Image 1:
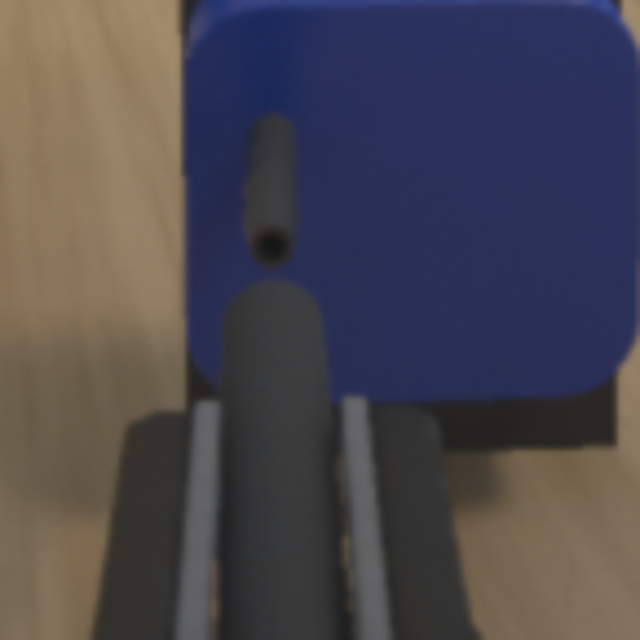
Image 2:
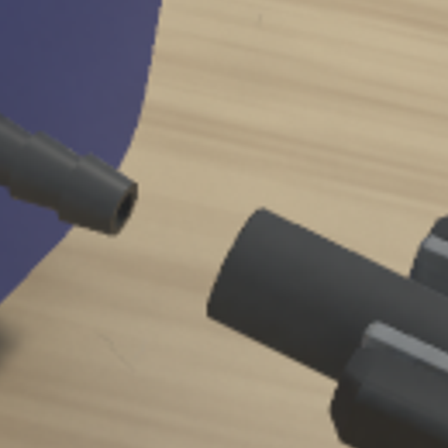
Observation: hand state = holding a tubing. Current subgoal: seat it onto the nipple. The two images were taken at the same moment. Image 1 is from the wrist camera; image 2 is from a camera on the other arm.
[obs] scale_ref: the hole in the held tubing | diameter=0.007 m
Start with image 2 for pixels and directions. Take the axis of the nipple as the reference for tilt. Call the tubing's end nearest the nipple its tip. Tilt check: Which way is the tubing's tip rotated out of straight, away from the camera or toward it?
The tip is rotated 4.0° toward the camera.
